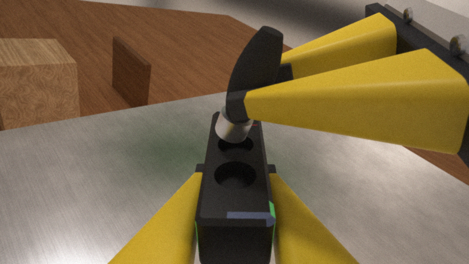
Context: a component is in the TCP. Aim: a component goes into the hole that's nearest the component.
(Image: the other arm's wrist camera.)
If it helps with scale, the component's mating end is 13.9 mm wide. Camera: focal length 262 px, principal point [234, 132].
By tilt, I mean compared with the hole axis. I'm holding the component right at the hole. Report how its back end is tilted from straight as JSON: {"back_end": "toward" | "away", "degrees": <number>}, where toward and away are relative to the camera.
{"back_end": "toward", "degrees": 7}

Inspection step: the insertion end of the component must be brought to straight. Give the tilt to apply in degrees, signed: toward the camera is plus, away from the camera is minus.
7°

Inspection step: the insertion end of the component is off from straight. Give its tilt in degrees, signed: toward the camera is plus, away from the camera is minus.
-7°

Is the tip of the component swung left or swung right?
It's swung left.

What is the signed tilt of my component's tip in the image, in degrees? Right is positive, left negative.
-18°

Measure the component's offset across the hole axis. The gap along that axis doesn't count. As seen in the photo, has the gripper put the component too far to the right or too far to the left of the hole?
It has put it too far to the left.

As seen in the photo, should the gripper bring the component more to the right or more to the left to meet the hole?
It should bring it more to the right.
